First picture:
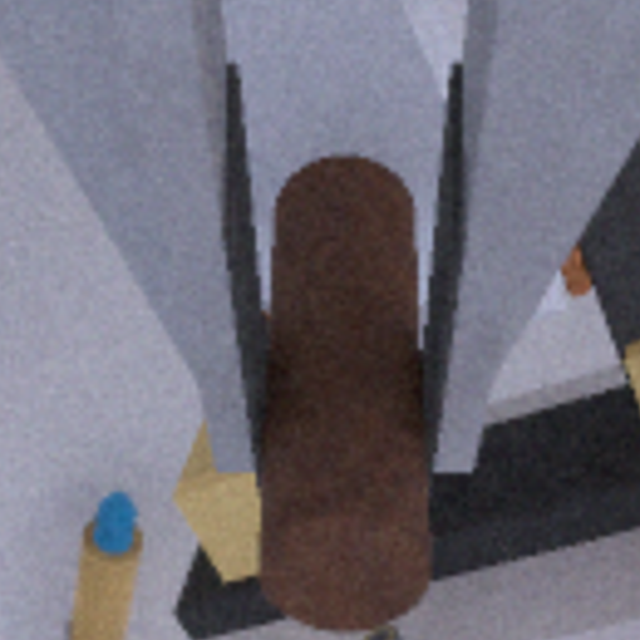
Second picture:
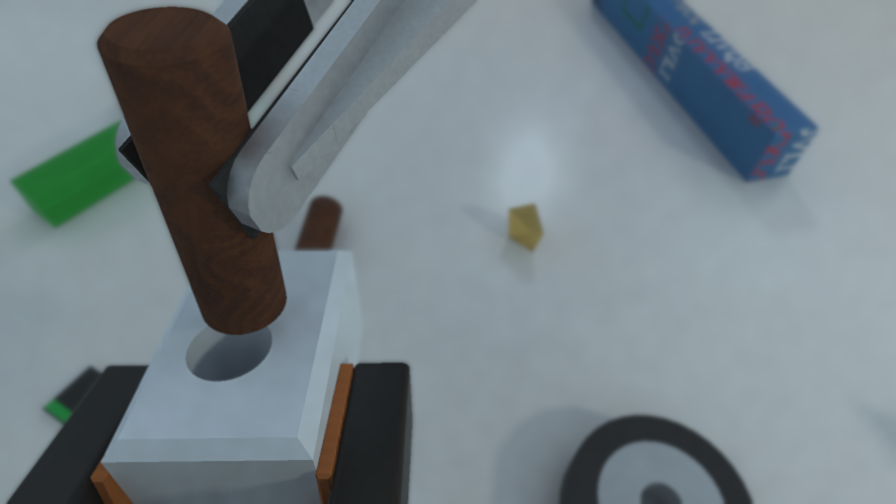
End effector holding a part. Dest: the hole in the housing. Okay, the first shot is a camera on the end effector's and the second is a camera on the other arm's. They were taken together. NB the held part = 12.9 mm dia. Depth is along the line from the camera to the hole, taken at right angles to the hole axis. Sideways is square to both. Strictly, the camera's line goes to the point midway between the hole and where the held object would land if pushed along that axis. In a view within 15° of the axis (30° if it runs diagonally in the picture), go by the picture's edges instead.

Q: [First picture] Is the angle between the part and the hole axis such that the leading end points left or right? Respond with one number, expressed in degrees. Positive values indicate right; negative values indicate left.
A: -5
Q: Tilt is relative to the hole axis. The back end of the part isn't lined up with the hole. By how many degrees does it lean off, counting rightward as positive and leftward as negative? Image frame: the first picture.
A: +5°
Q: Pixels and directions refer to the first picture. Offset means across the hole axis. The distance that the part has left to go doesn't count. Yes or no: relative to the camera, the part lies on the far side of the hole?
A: No
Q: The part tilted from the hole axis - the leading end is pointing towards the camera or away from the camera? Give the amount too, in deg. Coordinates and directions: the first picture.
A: towards, 1°
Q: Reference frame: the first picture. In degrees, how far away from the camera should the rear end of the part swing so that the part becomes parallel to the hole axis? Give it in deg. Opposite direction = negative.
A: -1
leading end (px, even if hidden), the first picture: (344, 210)
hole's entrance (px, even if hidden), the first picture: (345, 228)
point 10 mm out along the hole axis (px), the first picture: (335, 294)
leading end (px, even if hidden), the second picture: (246, 306)
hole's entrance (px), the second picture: (229, 347)
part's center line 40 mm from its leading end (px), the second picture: (175, 68)
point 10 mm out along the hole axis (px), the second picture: (211, 302)
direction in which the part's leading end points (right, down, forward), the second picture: [-0.06, 0.71, 0.70]
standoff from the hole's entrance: 4.6 mm
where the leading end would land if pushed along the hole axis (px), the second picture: (252, 325)
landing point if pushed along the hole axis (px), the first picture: (349, 181)
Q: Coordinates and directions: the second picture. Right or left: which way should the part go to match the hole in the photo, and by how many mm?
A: Left, 4.3 mm
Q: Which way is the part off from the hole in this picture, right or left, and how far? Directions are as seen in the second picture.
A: Right, 4.3 mm
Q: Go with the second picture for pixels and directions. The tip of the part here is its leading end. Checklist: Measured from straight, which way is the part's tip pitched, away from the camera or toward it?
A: The tip is pitched 5° away from the camera.
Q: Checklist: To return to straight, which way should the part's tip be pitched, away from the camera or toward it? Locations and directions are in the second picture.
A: The tip should be pitched 5° toward the camera.
